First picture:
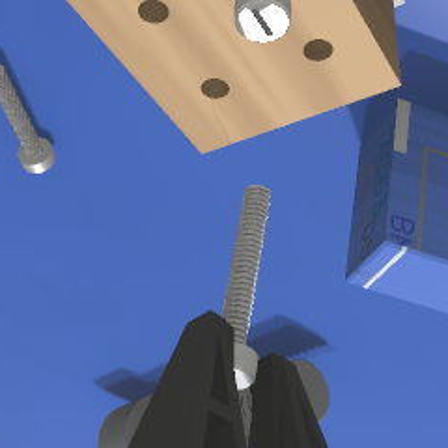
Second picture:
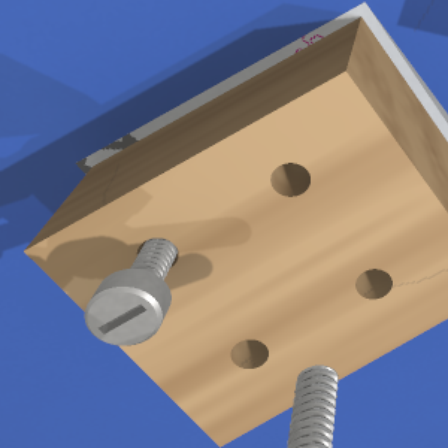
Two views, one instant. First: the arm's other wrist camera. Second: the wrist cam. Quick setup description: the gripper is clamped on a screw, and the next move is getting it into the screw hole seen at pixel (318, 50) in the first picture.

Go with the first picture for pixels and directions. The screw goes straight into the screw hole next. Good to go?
Not yet. Tilt the screw's back end 7.6° right, pivoting on its tip. Move the screw 0.92 cm right and 0.51 cm towards the camera. Then push it straight in.
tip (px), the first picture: (257, 192)
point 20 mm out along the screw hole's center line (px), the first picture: (321, 150)
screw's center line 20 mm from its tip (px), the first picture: (237, 311)
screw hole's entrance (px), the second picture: (290, 180)
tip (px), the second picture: (317, 378)
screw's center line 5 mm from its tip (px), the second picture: (312, 423)
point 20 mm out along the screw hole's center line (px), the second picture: (255, 285)
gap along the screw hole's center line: 2.33 cm
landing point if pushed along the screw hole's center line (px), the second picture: (344, 239)
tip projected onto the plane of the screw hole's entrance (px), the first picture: (259, 75)
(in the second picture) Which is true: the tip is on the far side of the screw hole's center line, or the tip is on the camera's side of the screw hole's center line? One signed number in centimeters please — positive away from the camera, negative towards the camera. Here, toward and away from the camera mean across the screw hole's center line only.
0.69
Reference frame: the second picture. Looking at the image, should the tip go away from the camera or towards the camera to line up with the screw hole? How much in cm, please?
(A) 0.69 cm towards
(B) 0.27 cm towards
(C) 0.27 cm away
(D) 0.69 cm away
A
